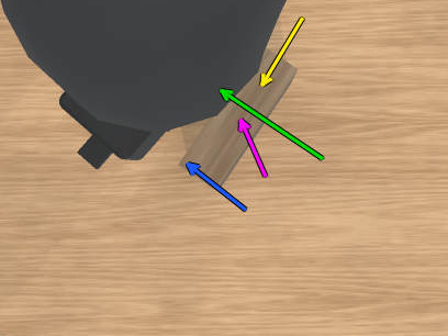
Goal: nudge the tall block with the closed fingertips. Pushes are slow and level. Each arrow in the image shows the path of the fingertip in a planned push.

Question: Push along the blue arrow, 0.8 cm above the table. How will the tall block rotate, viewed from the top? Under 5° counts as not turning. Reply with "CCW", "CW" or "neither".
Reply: CW
